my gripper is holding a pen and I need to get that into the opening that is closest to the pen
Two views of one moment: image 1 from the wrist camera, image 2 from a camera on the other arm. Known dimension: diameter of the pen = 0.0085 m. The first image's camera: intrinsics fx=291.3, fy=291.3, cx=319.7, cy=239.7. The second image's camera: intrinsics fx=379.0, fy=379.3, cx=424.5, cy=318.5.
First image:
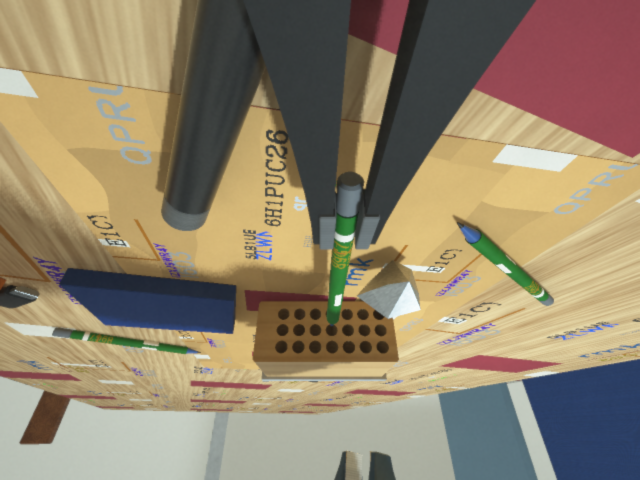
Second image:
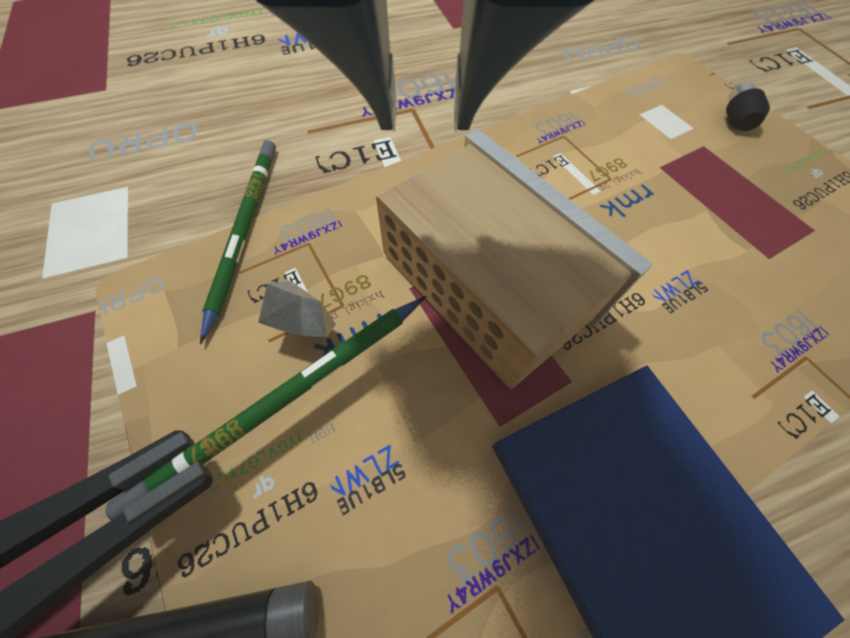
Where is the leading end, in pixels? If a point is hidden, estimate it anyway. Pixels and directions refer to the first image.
[331, 326]
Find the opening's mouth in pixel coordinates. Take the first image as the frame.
[331, 330]
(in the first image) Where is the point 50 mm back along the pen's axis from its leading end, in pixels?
[335, 299]
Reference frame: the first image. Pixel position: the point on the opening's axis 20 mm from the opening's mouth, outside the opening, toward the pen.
[332, 321]
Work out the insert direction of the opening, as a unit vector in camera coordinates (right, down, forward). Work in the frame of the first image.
[-0.01, 0.56, 0.83]
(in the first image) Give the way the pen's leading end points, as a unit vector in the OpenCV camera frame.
[-0.01, 0.56, 0.83]
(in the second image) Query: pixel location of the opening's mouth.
[437, 286]
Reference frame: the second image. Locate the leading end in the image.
[426, 296]
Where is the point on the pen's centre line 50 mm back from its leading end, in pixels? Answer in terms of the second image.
[336, 358]
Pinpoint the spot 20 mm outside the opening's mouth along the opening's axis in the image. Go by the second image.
[404, 310]
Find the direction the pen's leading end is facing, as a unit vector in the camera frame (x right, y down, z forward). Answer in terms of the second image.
[0.78, -0.56, 0.30]
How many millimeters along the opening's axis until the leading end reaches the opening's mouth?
7 mm
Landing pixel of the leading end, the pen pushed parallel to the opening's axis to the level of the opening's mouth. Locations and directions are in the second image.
[438, 288]
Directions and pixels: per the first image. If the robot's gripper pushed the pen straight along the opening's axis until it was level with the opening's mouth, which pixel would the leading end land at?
[331, 329]
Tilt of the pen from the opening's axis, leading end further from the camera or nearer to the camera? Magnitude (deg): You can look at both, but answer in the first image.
0°
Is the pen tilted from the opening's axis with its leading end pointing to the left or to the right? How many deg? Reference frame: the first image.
0°
